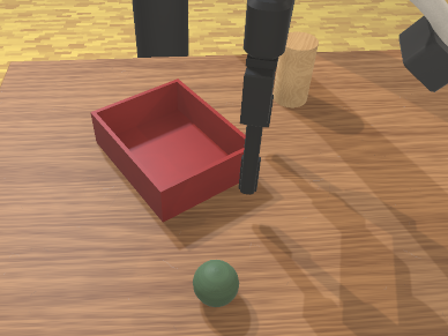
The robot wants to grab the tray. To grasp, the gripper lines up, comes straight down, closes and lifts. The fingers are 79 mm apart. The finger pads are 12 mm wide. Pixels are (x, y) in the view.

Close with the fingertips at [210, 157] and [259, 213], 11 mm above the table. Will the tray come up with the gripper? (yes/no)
yes
